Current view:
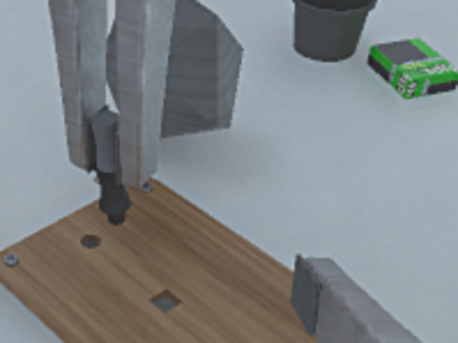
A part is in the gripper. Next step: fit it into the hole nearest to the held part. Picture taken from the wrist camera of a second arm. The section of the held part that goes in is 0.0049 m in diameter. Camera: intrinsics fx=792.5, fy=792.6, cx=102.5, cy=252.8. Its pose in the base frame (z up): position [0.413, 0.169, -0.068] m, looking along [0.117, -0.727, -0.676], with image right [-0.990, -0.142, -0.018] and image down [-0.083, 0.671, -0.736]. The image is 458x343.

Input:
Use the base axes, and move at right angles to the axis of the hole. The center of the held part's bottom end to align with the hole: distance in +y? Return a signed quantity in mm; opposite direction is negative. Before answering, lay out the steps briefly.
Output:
Move right ≈ -7.3 mm, along [-0.99, -0.16, 0.00]
Move away from the camera ≈ 0.2 mm, along [0.16, -0.99, 0.00]
y: -7.3 × -0.16 + 0.2 × -0.99 = 1.0 mm
Final answer: +1.0
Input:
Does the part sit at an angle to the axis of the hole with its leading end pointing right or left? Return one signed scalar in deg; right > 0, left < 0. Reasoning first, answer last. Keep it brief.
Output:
Leading end at (117, 219)
30 mm back along its center line: (105, 122)
If it were straight, that would be at (116, 124)
The difference has a component of 11.1 px left
At about 4.12 px/mm, that's 11.1 / 4.12 = 2.7 mm
Its top leans asin(2.7 / 30) = 5° that way, so its leading end points right
Final answer: +5
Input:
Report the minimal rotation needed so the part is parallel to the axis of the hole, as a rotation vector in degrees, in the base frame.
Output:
[-2, -5, 0]
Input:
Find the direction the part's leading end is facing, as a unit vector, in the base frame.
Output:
[-0.10, 0.03, -1.00]
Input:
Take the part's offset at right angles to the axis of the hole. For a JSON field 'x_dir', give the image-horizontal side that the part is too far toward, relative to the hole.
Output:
right
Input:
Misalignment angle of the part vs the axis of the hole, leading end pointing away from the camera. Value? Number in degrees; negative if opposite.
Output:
-2
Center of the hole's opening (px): (90, 241)
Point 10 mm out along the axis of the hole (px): (89, 213)
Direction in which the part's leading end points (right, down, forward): [0.11, 0.76, 0.64]
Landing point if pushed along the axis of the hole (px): (117, 241)
